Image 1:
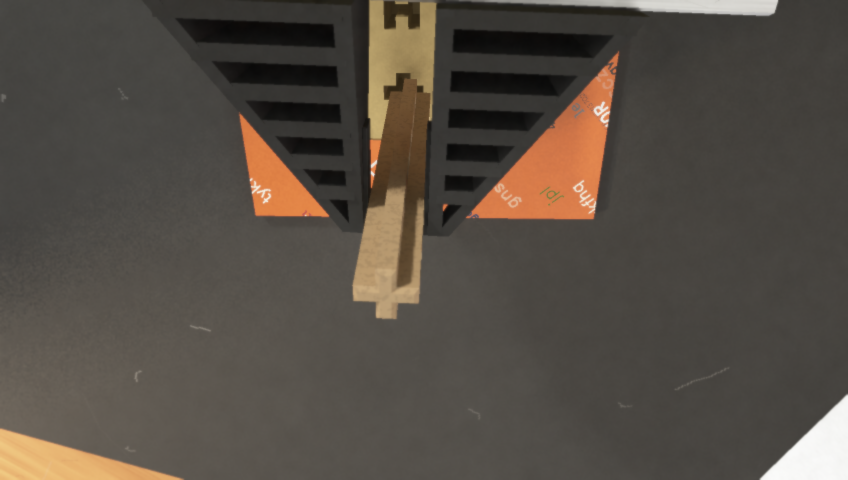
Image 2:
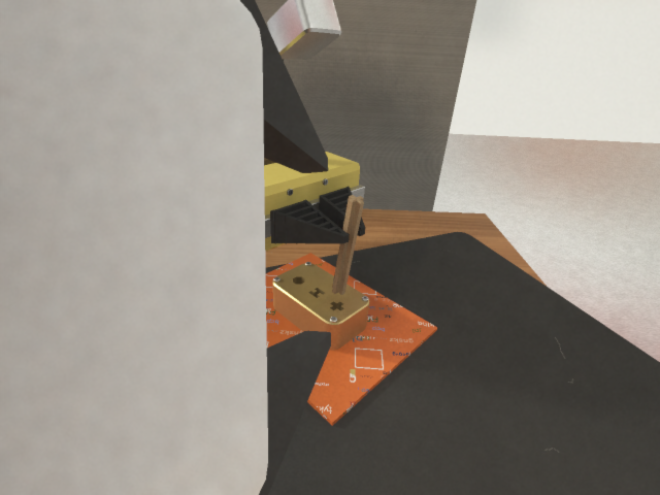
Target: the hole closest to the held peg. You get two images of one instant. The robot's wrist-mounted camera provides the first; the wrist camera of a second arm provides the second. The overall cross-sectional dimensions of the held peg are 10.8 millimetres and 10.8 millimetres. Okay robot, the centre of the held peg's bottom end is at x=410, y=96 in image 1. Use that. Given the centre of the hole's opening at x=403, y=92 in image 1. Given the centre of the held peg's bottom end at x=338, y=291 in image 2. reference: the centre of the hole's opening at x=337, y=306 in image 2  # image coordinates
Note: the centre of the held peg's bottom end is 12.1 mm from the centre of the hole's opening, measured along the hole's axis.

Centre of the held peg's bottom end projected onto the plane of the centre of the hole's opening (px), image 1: x=412, y=85
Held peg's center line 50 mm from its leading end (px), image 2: x=348, y=238
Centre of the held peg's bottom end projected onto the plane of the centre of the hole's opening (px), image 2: x=337, y=303
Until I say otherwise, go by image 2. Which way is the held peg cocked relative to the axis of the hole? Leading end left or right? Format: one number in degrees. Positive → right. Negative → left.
-5
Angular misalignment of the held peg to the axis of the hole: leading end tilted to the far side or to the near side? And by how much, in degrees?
Far side, 4 deg
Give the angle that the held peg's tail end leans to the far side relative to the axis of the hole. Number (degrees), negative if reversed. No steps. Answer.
-4
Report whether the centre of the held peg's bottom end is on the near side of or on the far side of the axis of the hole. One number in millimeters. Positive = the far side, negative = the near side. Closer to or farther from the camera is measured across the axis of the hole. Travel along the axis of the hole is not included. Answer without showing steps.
3.6
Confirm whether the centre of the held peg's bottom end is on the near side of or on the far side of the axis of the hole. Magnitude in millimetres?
Far side, 3.6 mm
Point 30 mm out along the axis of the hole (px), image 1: x=395, y=126
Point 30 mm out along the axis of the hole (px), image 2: x=339, y=274
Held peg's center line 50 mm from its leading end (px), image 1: x=398, y=194
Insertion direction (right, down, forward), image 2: [-0.05, 0.86, 0.51]
